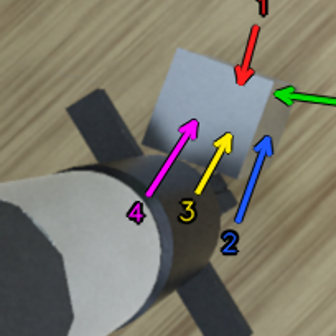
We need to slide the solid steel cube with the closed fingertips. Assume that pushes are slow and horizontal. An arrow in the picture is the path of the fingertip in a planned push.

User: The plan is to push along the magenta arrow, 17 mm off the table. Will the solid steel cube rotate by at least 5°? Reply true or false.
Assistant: true
